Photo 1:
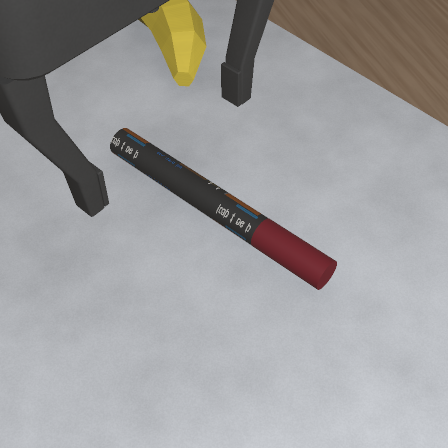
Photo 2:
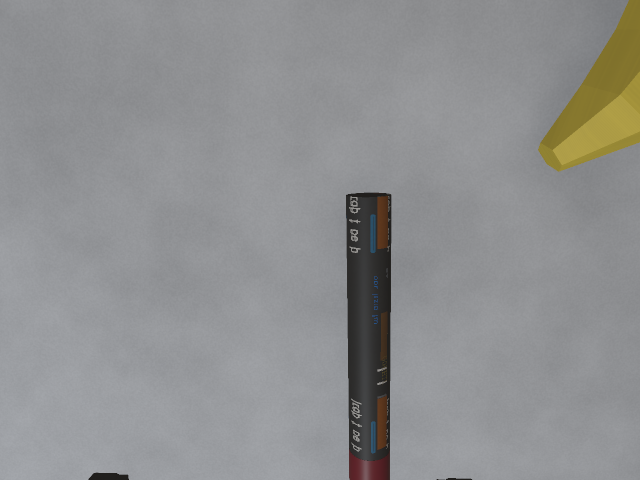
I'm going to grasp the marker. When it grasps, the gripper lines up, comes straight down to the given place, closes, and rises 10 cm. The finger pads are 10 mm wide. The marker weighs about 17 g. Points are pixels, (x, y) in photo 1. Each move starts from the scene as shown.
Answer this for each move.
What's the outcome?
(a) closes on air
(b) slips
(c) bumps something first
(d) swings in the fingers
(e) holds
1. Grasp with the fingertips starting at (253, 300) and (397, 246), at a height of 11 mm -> b
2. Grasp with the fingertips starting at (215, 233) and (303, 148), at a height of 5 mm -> e
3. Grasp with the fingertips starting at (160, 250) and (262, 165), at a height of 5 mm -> e
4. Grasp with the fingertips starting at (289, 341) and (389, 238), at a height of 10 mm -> a
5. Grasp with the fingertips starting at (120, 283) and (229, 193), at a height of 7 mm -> e
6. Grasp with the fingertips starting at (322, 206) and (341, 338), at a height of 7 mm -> b
